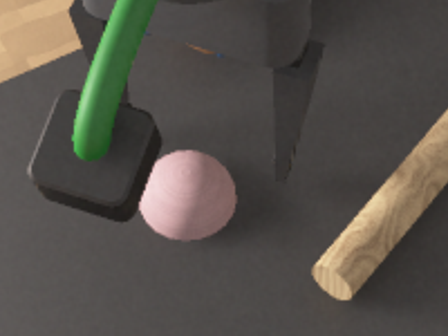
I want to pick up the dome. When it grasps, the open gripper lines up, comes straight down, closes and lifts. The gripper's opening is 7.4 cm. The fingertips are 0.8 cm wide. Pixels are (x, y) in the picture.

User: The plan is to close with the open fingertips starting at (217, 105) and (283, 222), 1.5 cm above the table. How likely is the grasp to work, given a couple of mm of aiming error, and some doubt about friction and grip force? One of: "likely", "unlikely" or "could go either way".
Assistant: unlikely
